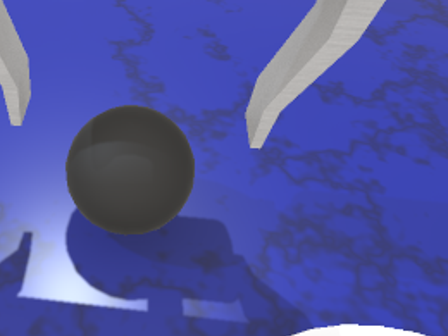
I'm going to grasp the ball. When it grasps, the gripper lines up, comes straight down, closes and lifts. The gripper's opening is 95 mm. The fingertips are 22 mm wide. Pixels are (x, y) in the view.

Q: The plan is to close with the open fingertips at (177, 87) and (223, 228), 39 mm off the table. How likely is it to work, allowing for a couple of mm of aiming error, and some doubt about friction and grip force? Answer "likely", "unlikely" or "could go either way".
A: unlikely
